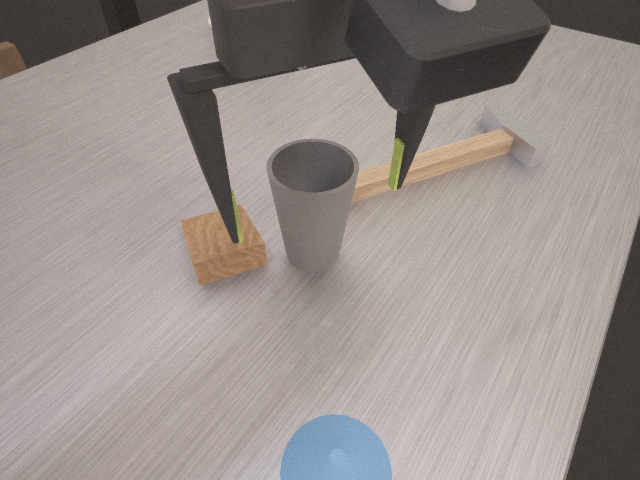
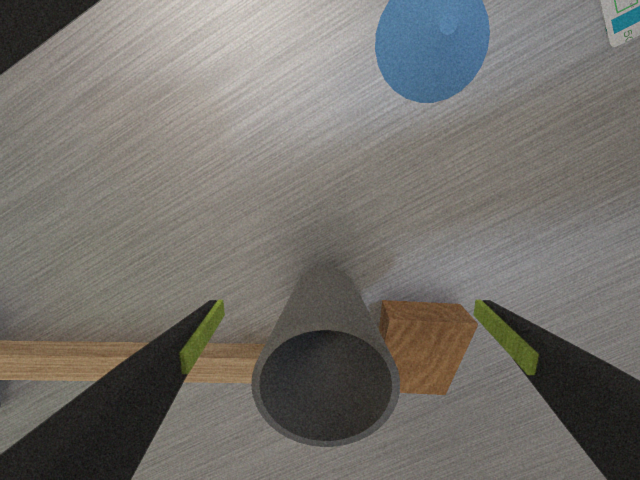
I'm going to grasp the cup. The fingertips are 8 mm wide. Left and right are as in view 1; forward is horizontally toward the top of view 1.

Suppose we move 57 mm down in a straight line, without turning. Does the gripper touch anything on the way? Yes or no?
No
